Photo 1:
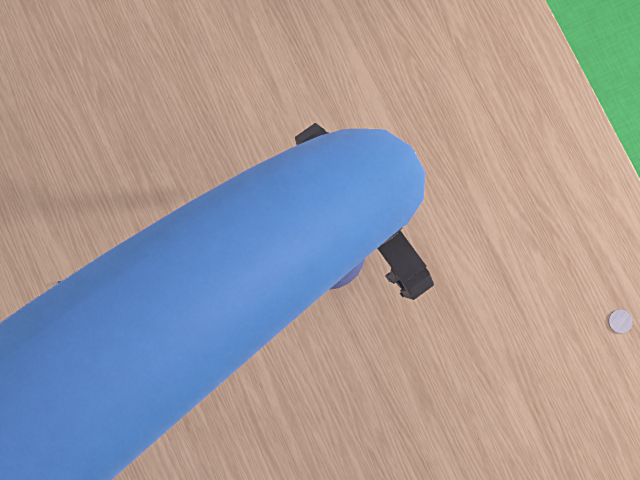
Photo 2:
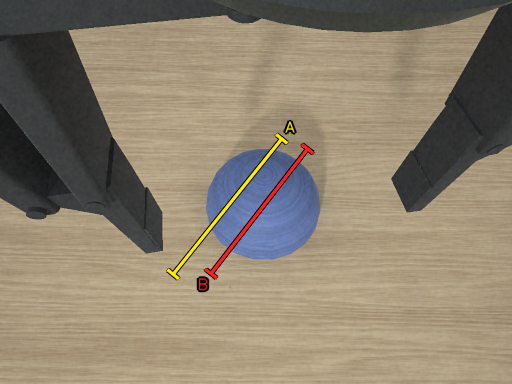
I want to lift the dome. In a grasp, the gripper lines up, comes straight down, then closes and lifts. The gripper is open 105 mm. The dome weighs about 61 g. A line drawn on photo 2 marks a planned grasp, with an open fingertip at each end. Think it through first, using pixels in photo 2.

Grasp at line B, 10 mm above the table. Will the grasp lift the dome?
Open fingertips: (211, 273) and (307, 148)
Way in: clear.
The fingers overlap it by 27 mm from their tips.
Width at the pads: 69 mm
Once gripped, the pads press on it about 15° from head-on.
Weight: about 61 g
Center of mass: (263, 194), 3 mm horizontally from the middle of where it's gripped
The pads can hold that.
Answer: Yes
